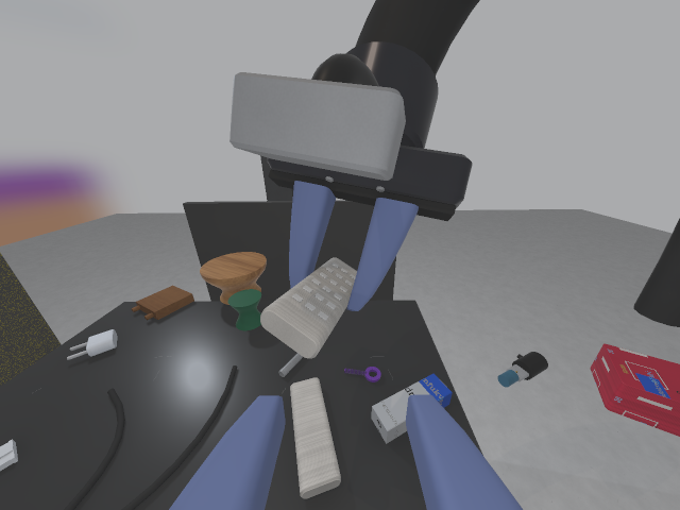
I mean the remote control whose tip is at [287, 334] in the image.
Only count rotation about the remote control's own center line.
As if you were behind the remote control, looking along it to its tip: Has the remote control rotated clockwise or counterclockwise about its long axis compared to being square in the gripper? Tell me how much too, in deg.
19.8° counterclockwise
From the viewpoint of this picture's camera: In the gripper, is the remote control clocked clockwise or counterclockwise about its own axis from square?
clockwise
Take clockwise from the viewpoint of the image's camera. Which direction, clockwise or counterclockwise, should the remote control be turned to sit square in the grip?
counterclockwise
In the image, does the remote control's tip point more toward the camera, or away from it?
toward
